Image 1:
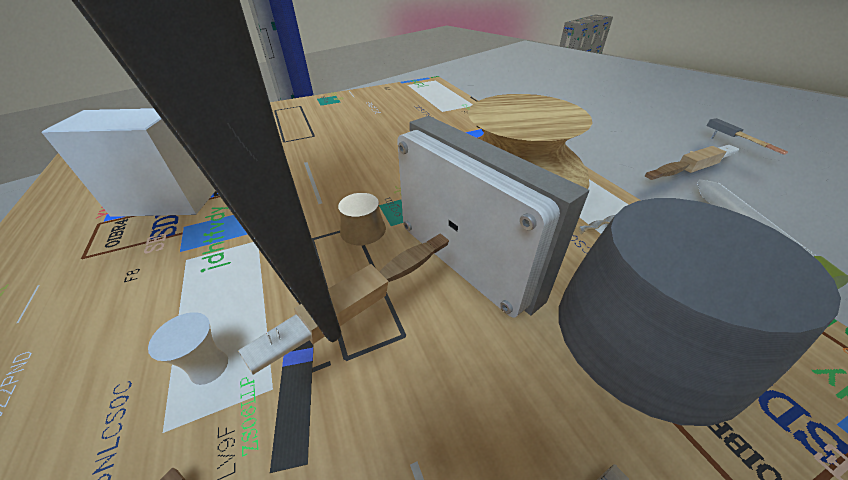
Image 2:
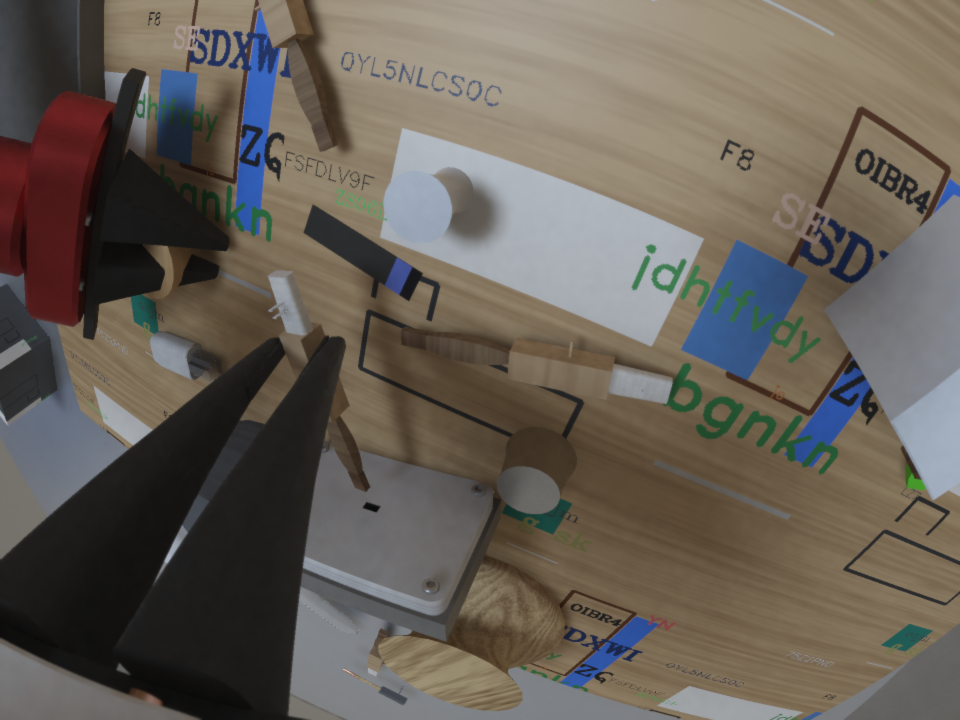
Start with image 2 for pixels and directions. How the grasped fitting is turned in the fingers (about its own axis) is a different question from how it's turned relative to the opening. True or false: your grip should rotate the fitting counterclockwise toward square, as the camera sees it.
True

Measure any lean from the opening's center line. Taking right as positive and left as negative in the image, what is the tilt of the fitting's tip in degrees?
9°

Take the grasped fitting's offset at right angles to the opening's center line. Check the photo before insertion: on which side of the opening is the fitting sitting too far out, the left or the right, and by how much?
The left, 1.9 mm

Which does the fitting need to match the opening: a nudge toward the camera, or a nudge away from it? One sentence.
It needs a nudge toward the camera.

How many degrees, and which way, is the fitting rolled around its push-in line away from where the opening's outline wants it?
9° clockwise.

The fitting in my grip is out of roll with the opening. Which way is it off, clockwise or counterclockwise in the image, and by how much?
Clockwise, by 9°.

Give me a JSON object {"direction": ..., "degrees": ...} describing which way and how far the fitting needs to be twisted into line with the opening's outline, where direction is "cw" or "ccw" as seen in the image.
{"direction": "ccw", "degrees": 9}
